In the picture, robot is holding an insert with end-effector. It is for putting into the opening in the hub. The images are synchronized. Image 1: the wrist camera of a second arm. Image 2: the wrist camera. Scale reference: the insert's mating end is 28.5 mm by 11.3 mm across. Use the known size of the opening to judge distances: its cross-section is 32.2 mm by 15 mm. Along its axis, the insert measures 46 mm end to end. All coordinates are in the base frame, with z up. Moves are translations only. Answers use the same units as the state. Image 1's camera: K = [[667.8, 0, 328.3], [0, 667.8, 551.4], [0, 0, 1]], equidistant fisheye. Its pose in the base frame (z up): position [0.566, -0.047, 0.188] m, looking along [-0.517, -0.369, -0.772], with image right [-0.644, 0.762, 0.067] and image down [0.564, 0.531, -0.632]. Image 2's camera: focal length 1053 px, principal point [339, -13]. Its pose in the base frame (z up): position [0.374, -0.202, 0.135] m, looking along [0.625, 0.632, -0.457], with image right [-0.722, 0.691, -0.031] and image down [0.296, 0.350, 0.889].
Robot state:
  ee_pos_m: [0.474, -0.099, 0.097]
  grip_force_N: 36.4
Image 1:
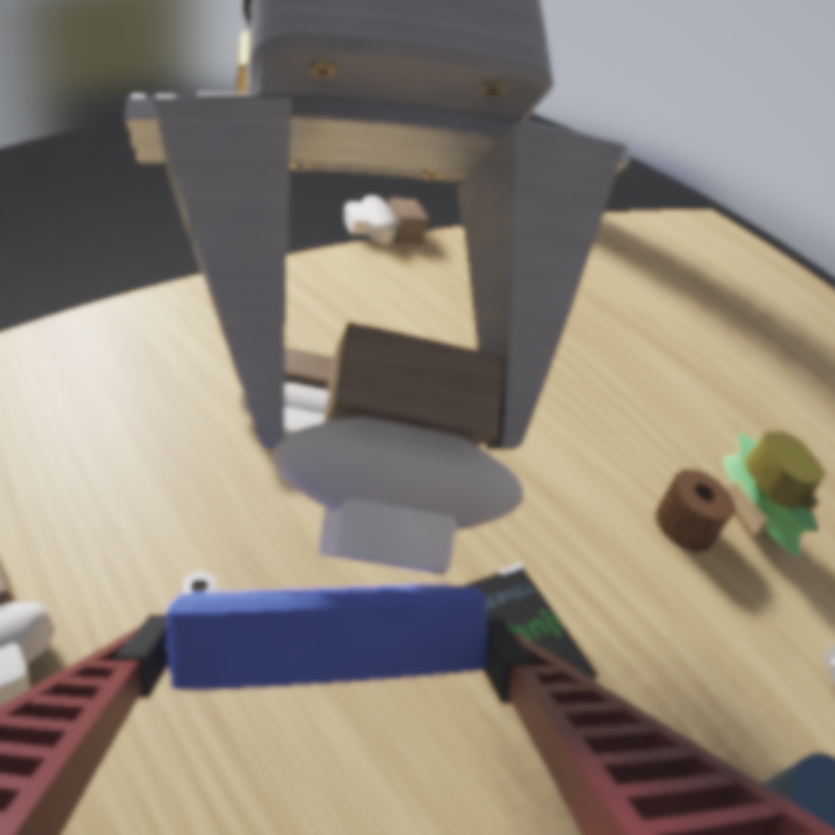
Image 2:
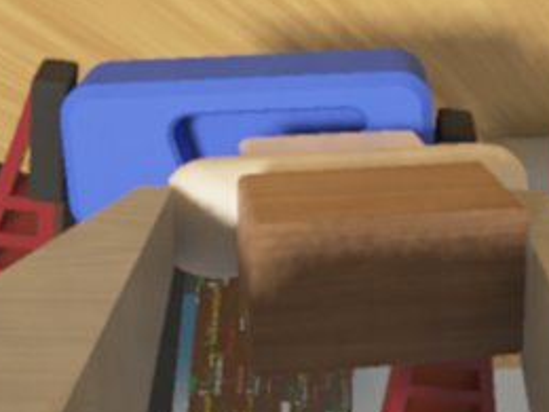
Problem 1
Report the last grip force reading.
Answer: 36.4 N

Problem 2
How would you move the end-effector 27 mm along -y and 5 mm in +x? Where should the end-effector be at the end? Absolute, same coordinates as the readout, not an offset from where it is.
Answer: [0.479, -0.126, 0.097]
